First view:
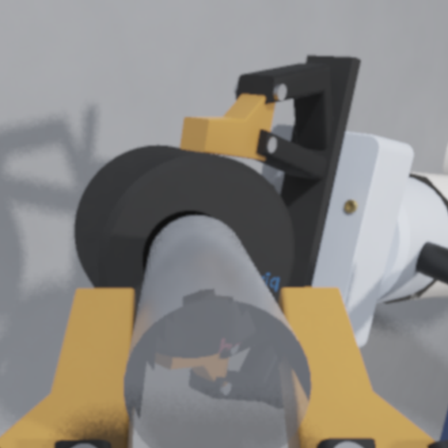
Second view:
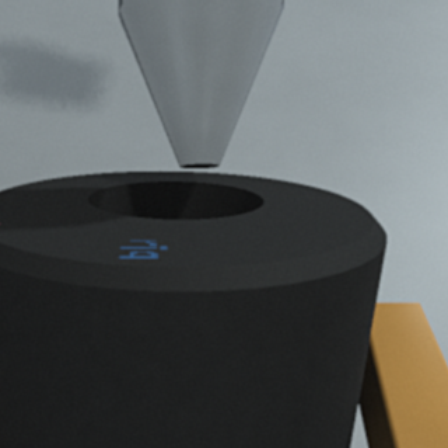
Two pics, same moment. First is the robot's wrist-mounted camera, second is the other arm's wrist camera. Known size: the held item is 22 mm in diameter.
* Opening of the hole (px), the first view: (187, 257)
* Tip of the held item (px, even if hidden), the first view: (193, 248)
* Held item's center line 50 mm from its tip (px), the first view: (202, 299)
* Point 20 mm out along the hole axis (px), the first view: (213, 275)
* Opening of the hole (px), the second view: (175, 198)
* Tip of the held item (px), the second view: (199, 166)
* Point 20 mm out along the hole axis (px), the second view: (179, 40)
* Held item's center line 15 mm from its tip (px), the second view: (200, 51)
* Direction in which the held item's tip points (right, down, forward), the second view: [0.01, 0.99, 0.15]
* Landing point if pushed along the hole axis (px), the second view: (198, 197)
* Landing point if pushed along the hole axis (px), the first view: (188, 245)
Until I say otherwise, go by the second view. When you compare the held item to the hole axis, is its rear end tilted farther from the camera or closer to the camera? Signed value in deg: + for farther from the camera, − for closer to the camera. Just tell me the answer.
16
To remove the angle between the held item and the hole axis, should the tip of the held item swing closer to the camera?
No
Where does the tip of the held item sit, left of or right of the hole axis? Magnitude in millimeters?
Right, 3.2 mm
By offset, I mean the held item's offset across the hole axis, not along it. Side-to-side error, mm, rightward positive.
3.2 mm
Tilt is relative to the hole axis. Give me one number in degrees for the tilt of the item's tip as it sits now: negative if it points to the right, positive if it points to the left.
-2°
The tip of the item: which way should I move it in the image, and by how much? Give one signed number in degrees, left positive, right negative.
2°
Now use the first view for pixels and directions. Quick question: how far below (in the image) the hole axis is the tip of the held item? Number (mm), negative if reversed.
-3.2
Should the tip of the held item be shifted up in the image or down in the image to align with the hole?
Down
